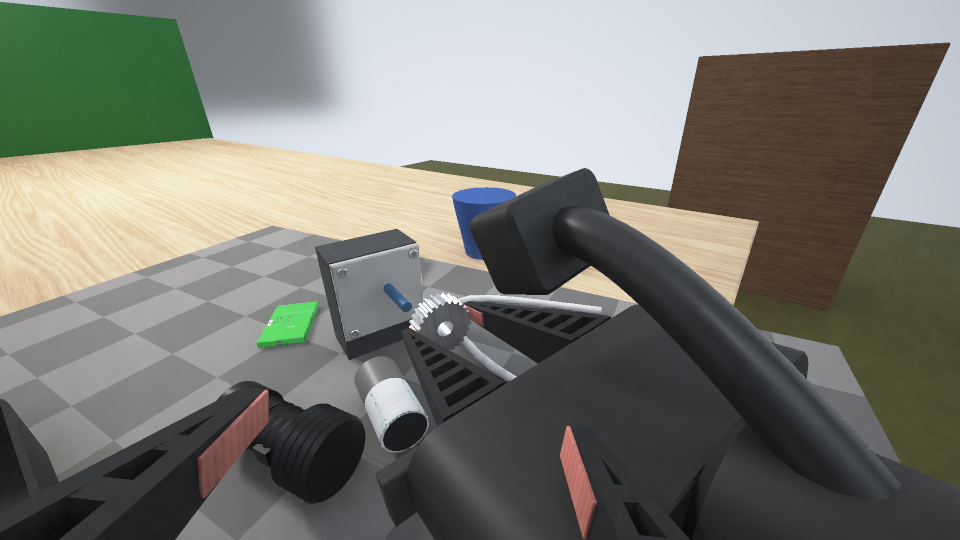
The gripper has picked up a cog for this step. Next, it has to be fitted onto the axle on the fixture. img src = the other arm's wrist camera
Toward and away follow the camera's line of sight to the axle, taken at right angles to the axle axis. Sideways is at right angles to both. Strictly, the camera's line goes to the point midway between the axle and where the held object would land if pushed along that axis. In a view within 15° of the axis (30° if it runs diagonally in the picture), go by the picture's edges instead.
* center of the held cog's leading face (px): x=436, y=319
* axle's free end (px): x=406, y=307
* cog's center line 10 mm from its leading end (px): x=445, y=328
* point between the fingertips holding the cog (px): x=438, y=321
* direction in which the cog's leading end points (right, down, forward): [-0.53, -0.36, 0.76]
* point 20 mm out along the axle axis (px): x=421, y=322
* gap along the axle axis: 0.035 m
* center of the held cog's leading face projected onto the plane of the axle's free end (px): x=408, y=293

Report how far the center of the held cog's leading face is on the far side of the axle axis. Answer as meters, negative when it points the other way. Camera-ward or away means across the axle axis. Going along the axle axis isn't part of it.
-0.007

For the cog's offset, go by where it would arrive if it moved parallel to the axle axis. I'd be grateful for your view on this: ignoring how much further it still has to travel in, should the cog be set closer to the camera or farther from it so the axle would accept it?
farther

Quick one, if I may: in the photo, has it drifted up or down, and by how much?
Up, 7 mm

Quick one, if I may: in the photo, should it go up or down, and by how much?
Down, 7 mm

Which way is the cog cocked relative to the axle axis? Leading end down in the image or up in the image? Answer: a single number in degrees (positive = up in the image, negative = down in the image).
+2

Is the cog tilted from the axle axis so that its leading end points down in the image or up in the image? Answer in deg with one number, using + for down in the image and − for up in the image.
-2
